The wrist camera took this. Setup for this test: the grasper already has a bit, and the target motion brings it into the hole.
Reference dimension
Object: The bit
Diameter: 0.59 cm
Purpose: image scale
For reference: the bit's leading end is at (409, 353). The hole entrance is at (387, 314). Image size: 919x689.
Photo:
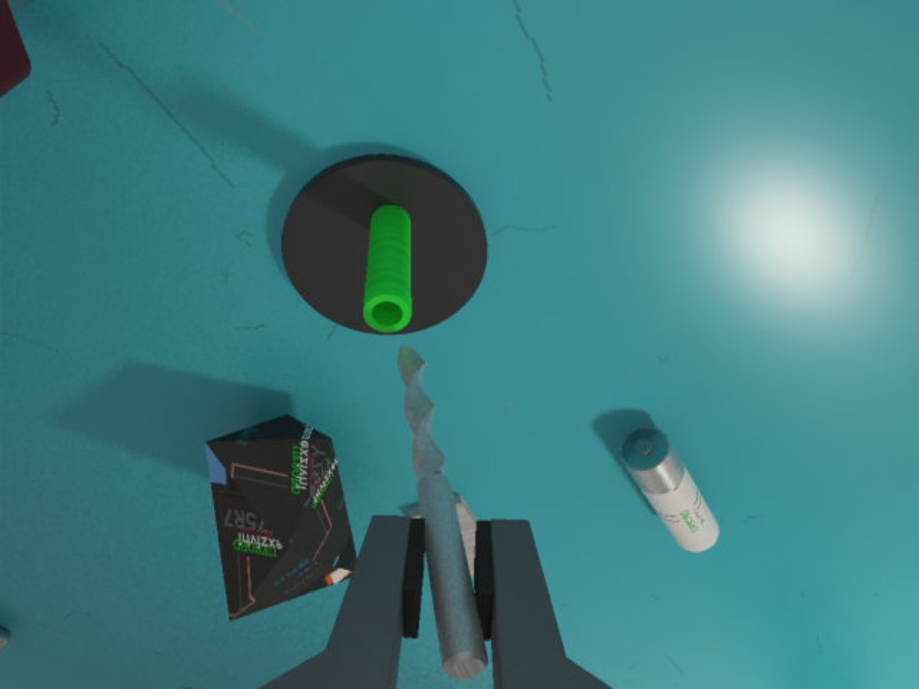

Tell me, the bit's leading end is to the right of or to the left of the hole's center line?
Right

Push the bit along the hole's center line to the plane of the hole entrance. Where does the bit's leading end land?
(409, 348)

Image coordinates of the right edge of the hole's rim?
(403, 314)

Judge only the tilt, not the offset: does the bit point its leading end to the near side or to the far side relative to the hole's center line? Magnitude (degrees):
Far side, 8 deg

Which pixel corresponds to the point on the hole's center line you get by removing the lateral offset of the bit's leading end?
(387, 319)

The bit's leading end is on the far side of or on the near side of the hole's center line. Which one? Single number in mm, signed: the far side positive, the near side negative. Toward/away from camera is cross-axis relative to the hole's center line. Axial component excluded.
10

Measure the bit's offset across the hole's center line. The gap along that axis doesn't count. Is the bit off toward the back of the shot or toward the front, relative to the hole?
Toward the back

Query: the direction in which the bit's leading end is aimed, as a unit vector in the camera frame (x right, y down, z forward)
[-0.16, -0.54, 0.82]

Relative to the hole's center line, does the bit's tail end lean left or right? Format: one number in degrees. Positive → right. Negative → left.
5

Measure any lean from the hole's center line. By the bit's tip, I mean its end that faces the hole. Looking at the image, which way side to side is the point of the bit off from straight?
Left

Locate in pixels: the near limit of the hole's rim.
(387, 301)
